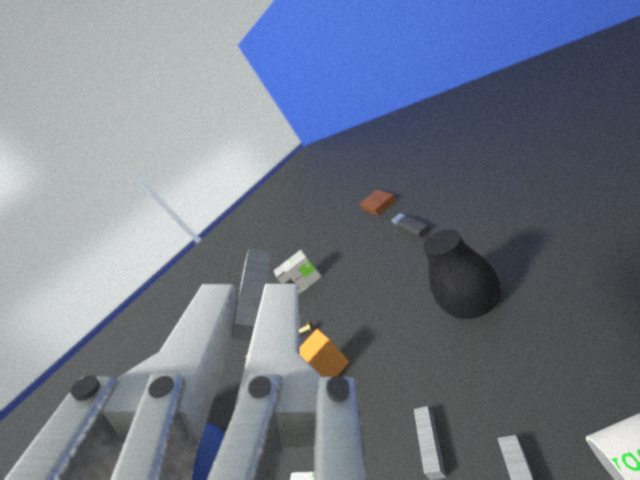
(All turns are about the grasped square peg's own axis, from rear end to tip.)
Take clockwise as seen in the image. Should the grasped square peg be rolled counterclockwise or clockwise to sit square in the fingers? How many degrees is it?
18.9° counterclockwise
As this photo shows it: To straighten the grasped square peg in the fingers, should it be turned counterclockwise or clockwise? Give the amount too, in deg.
18.9° counterclockwise
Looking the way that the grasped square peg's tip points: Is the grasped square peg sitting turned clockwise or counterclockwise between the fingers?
Clockwise
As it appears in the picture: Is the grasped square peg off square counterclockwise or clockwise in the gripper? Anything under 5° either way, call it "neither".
Clockwise
